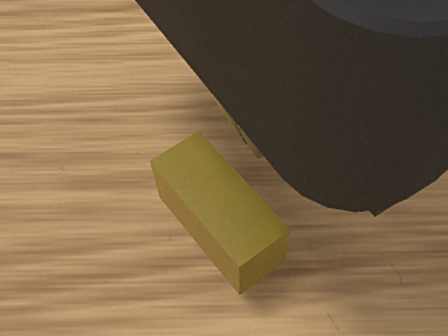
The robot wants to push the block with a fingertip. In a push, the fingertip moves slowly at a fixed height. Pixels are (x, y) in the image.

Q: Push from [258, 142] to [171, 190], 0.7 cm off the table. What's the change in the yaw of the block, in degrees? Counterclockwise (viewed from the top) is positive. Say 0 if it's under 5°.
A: 52
